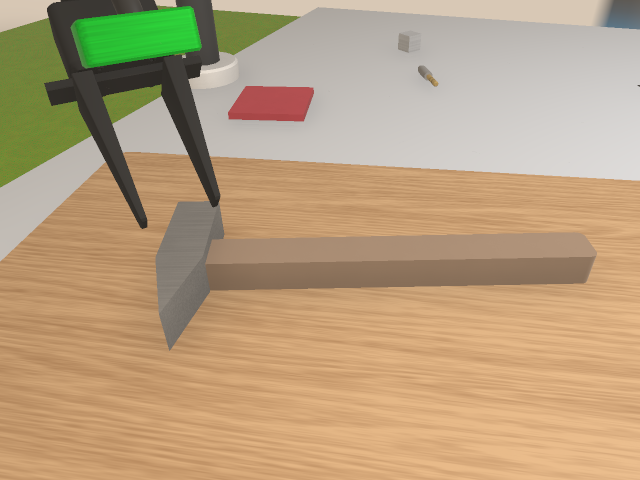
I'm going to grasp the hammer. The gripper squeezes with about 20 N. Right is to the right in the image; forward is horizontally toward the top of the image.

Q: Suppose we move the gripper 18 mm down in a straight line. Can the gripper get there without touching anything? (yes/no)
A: no
